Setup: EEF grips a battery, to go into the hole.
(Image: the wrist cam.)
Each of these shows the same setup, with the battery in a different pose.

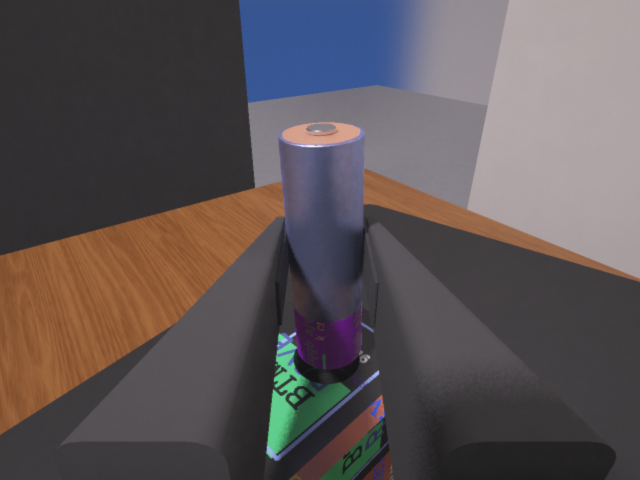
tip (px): [329, 345]
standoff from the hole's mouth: 4 mm

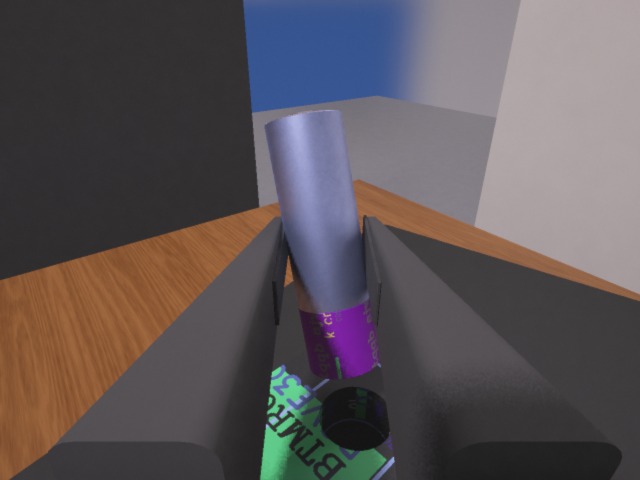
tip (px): [345, 361]
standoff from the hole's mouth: 14 mm

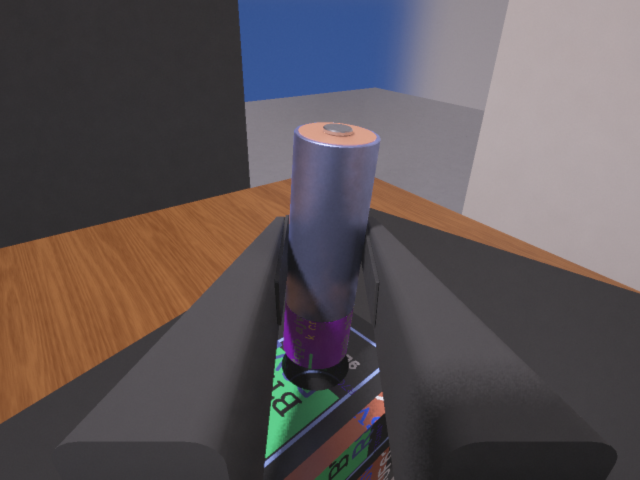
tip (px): [315, 345]
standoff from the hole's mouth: 4 mm

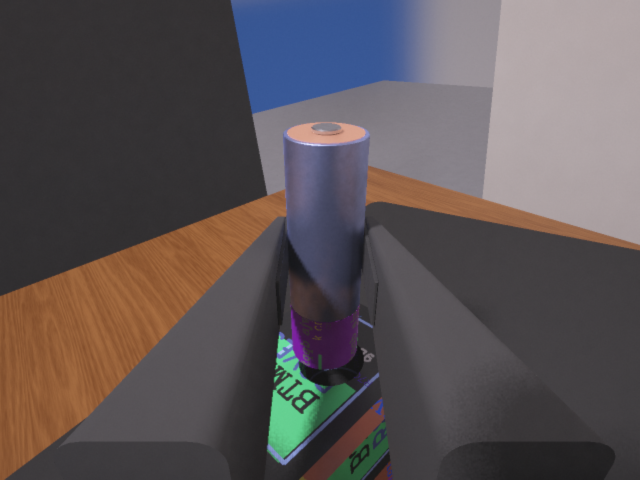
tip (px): [324, 345]
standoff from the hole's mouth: 5 mm

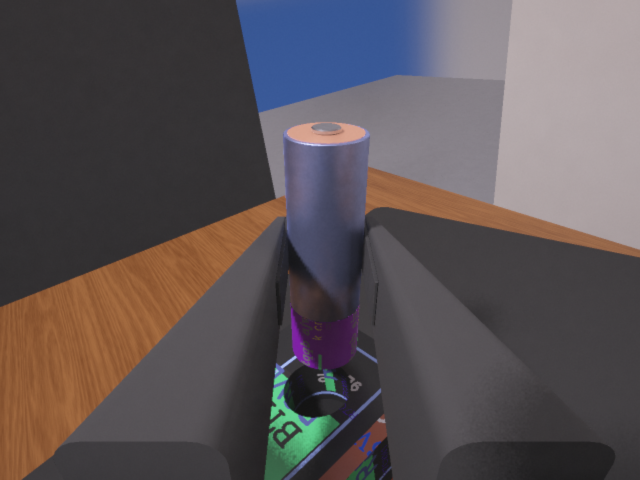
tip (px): [324, 345]
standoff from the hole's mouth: 9 mm

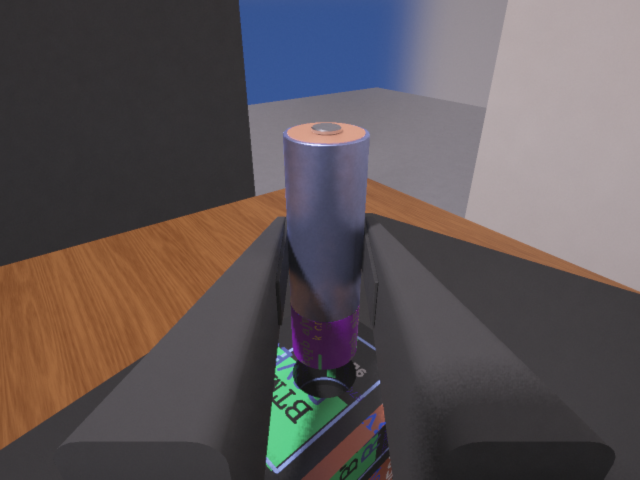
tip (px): [324, 345]
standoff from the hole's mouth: 12 mm

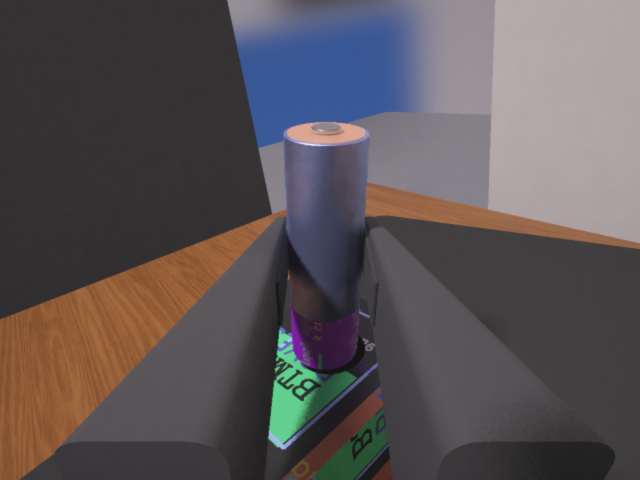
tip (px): [324, 345]
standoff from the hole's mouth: 2 mm

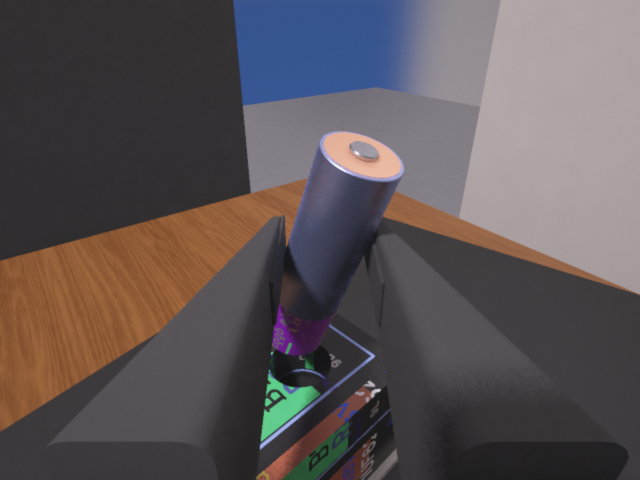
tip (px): [293, 329]
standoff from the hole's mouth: 12 mm
